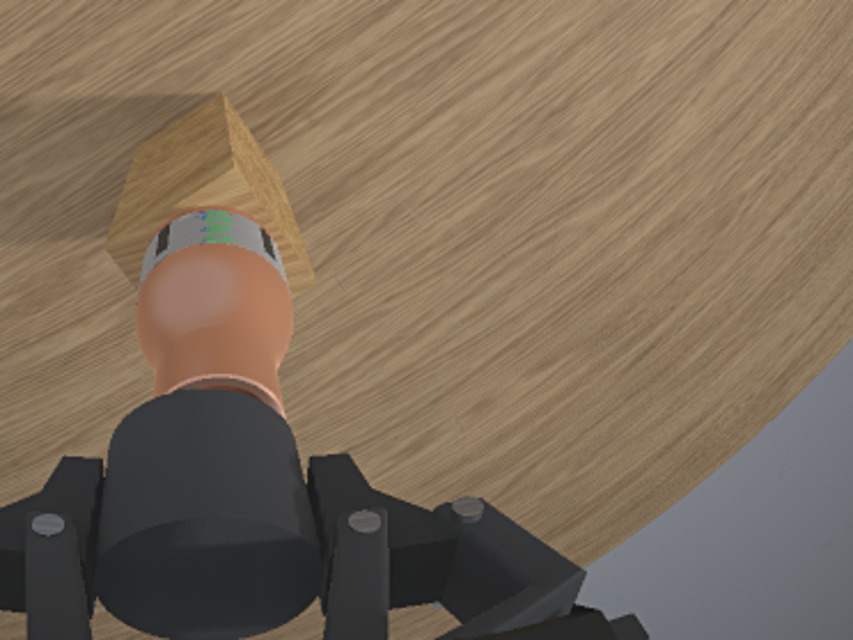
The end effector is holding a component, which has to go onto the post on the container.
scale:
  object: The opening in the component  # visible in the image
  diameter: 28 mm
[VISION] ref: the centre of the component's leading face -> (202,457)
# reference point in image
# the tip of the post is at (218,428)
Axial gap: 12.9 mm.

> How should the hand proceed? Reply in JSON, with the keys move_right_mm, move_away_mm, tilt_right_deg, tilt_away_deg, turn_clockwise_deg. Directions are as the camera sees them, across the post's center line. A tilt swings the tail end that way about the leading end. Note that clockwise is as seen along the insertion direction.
{"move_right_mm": 3.0, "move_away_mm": 3.2, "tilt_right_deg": -2, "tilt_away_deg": -2, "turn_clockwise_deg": 0}
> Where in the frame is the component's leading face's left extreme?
(108,457)
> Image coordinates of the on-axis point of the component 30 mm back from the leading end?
(209,583)
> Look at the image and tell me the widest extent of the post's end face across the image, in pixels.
130 px
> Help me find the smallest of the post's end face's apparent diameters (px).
96 px
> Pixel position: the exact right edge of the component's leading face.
(295,451)
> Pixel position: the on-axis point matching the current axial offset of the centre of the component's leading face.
(219,469)
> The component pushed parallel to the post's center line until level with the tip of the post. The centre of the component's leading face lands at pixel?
(202,416)
